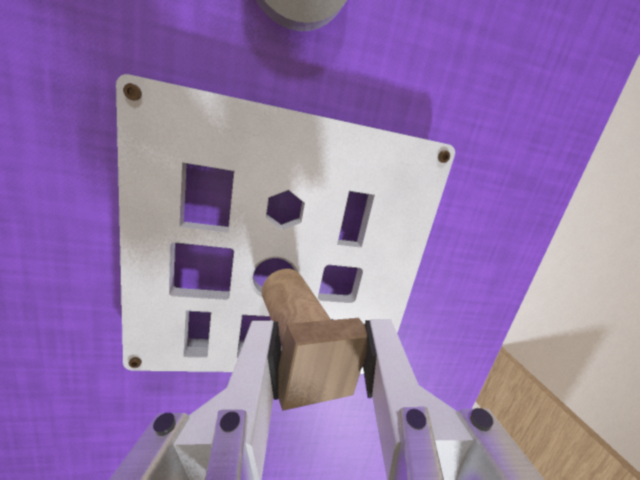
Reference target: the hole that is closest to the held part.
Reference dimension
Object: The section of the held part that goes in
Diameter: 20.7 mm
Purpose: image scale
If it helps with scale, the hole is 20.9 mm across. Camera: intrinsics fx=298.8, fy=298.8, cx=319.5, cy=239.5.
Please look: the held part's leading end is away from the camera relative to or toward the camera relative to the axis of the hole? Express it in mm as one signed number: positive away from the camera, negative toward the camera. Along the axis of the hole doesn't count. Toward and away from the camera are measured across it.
2
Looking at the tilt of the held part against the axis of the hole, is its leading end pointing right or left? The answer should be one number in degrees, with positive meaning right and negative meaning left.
-12
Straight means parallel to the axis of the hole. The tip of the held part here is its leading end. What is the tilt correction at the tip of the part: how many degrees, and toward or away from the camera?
4° away from the camera
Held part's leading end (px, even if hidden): [282, 286]
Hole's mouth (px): [274, 278]
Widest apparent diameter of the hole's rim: 44 px
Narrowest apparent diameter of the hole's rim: 38 px
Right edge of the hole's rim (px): [296, 276]
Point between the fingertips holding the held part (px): [321, 342]
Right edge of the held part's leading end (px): [299, 282]
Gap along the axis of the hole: 6 mm
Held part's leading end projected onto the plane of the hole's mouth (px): [281, 281]
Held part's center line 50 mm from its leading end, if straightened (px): [292, 364]
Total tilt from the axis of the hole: 13 degrees
